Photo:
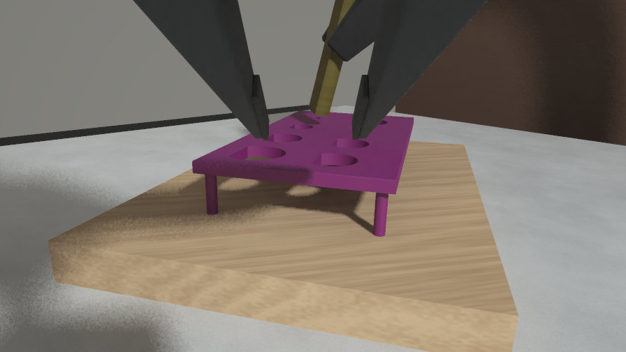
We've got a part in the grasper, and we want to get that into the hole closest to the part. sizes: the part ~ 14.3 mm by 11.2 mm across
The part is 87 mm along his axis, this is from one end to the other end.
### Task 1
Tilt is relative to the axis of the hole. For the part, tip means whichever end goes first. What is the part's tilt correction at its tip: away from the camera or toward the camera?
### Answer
The tip needs 6° toward the camera.
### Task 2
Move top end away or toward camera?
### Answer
away
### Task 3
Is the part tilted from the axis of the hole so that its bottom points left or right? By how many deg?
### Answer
left, 12°
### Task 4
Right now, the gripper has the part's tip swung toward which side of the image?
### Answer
Left
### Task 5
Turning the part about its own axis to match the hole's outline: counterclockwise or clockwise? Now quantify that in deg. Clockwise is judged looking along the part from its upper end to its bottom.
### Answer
clockwise, 36°
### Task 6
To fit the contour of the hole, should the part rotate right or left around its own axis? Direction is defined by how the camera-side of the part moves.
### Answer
left
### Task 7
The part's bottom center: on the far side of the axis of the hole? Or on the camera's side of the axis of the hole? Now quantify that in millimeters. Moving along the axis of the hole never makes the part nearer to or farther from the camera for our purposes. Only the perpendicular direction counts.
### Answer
Can't tell exactly from this view: probably between 5.0 mm to the camera's side and 10.0 mm to the far side. A closer look or another angle would help.
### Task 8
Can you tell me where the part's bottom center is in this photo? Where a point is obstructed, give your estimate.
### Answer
[317, 112]
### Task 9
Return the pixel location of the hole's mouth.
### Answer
[299, 126]
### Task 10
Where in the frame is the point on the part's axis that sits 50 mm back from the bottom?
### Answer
[339, 28]
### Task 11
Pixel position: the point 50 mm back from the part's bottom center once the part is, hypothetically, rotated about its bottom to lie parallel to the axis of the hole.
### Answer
[320, 25]
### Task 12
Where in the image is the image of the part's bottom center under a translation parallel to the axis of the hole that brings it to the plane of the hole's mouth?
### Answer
[317, 125]
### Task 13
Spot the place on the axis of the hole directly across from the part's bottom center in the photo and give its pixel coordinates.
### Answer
[300, 112]
